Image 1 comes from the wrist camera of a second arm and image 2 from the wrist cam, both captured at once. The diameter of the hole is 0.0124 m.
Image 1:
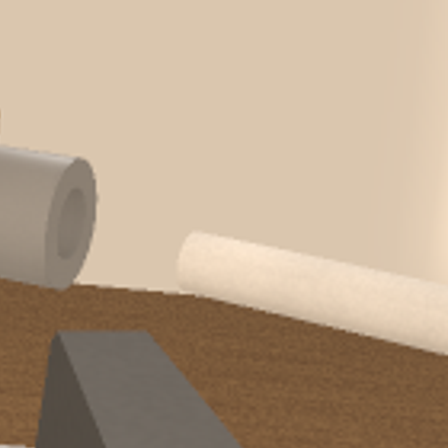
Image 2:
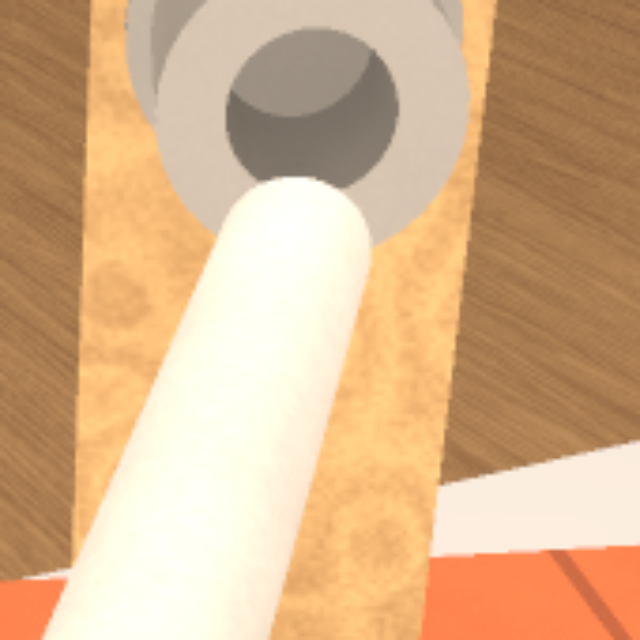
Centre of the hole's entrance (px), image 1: (71, 224)
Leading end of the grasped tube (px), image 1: (191, 261)
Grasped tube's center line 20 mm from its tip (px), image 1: (303, 287)
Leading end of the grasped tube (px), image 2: (294, 251)
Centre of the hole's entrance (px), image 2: (311, 113)
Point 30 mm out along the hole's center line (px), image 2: (346, 263)
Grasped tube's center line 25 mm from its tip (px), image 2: (241, 401)
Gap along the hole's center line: 22.4 mm
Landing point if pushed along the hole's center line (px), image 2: (274, 141)
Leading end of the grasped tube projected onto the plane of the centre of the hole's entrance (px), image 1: (64, 237)

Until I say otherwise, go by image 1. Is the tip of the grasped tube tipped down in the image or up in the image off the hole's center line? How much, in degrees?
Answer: 1.5° up

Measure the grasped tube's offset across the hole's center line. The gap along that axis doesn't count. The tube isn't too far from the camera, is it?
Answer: No, it isn't.

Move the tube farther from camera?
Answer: Yes

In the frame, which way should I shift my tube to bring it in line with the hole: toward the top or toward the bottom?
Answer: top

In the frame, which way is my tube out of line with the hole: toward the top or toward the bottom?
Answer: bottom

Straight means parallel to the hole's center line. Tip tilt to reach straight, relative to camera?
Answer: 10.5° toward the camera.

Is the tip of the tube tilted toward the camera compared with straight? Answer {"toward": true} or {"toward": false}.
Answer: {"toward": false}

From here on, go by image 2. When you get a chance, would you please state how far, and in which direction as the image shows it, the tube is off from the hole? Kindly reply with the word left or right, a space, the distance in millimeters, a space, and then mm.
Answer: left 3.0 mm
